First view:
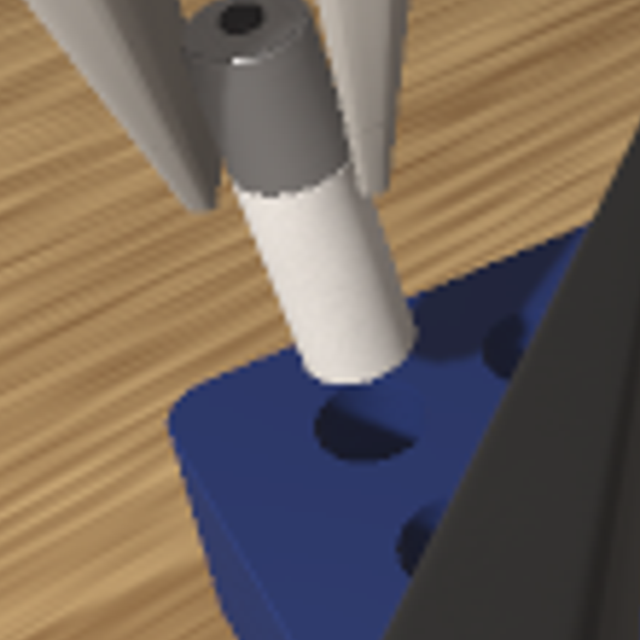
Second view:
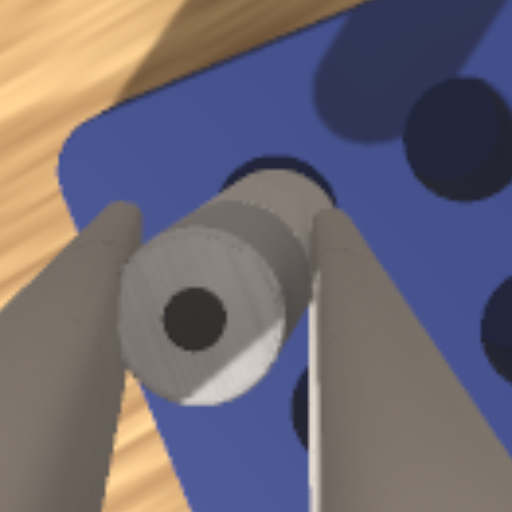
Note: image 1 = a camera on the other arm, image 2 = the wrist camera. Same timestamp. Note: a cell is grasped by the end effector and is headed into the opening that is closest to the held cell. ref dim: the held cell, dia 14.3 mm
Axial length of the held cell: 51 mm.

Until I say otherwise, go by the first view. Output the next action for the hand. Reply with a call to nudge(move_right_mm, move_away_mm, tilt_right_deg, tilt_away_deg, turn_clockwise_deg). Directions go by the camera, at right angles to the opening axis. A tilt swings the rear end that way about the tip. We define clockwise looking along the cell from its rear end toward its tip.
nudge(-0.1, 0.0, 7, -1, 0)
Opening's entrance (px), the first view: (372, 419)
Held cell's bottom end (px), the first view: (360, 344)
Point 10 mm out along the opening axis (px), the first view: (363, 366)
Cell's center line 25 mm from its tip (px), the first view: (306, 197)
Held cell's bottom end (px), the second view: (276, 233)
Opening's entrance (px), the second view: (276, 217)
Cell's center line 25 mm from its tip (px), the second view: (242, 268)
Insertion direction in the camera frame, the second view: [-0.02, 0.00, 1.00]
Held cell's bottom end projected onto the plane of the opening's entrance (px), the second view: (276, 217)
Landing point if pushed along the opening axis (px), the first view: (373, 419)
